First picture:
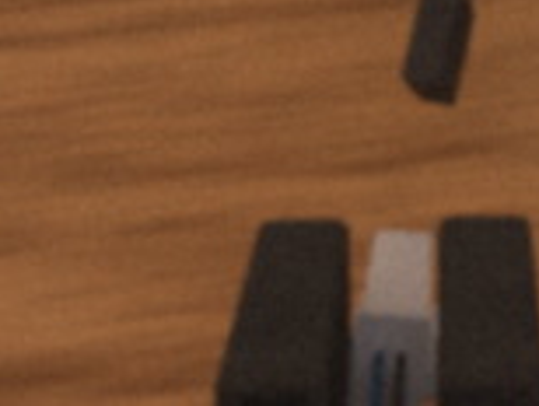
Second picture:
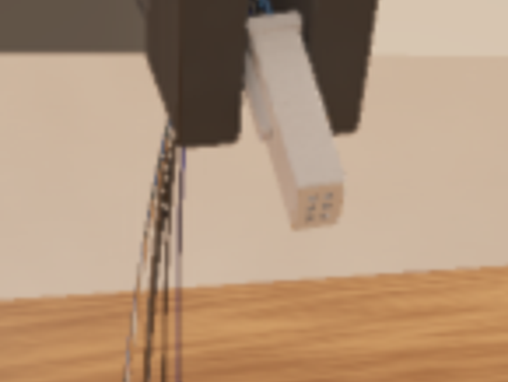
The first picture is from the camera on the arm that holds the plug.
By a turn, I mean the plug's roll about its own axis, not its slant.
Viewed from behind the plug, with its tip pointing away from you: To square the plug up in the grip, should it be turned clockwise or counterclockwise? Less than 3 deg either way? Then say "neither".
counterclockwise
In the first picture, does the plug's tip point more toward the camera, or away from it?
away
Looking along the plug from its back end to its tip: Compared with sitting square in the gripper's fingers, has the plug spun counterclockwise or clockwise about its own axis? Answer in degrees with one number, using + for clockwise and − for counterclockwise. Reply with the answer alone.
5
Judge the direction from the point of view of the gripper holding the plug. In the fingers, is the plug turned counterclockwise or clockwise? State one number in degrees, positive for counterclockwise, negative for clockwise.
-5
